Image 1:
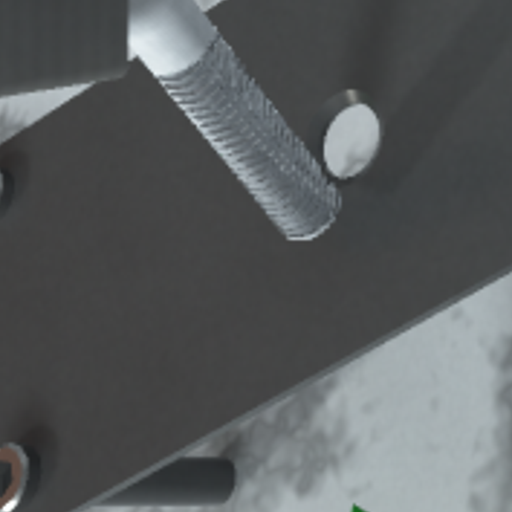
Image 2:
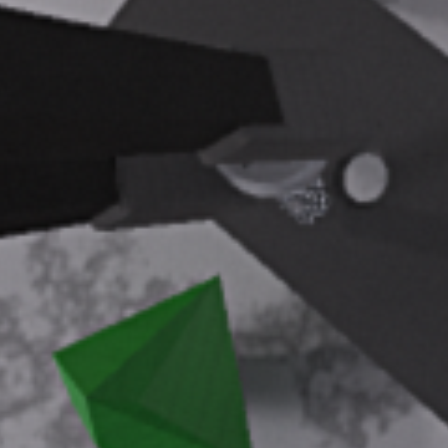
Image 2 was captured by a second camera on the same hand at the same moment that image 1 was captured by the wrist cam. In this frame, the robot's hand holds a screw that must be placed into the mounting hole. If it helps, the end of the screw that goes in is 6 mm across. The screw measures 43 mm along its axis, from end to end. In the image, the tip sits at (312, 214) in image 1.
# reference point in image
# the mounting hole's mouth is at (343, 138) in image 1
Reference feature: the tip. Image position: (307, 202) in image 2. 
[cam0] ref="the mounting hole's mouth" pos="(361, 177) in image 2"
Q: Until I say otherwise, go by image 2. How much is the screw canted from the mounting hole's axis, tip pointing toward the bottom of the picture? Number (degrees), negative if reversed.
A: +10
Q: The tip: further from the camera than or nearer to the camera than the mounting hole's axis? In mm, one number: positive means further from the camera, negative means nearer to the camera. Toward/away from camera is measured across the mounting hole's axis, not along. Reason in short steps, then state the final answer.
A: Image 2: tip at (307, 202), mounting hole at (361, 177)
Image 1: tip at (312, 214), mounting hole at (343, 138)
Let g be the gap along the axis, d the offset away from image 2's camera, and s the offset downward in image 2
s ≈ 4.2 mm
In image 2 it looks 6.7 mm out along the axis: 0.48 g + 0.88 d - 0.03 s = 6.7
In image 1 it looks 0.3 mm out along the axis: 0.67 g + 0.21 d - 0.71 s = 0.3
Solving: g = 3.0 mm, d = 6.1 mm
Answer: +6.1
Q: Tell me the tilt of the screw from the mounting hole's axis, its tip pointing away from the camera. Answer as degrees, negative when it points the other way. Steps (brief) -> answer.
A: Tip at (307, 202)
20 mm back along its center line: (292, 176)
If it were straight, that would be at (217, 197)
The difference has a component of 60.8 px nearer to the camera
At about 7.37 px/mm, that's 60.8 / 7.37 = 8.2 mm
Its rear end leans asin(8.2 / 20) = 24° that way, so its tip points further from the camera
Answer: +24
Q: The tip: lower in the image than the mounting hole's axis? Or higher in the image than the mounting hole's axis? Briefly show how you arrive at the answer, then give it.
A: Tip at (307, 202), mounting hole at (361, 177)
Gap along the axis ≈ 3.0 mm
Pushed straight in, it lands at (319, 203)
Its miss has a component of 29.3 px toward the bottom of the picture
Scale that way ≈ 6.91 px/mm
Offset = 29.3 / 6.91 = 4.2 mm
Answer: lower
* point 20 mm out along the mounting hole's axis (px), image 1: (186, 88)
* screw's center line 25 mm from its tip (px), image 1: (166, 27)
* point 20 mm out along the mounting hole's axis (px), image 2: (282, 168)
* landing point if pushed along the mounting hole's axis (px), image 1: (333, 219)
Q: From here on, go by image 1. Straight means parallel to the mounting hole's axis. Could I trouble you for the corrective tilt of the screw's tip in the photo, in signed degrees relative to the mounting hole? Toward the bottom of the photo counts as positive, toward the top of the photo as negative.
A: -26°
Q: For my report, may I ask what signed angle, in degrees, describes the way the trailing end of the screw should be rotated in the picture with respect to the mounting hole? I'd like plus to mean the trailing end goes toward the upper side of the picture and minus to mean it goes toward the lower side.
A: -26°
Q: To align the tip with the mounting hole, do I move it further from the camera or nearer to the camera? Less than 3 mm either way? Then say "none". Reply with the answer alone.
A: none
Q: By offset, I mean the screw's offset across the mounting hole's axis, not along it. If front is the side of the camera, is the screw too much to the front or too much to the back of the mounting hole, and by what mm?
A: Too much to the front, 2.0 mm.
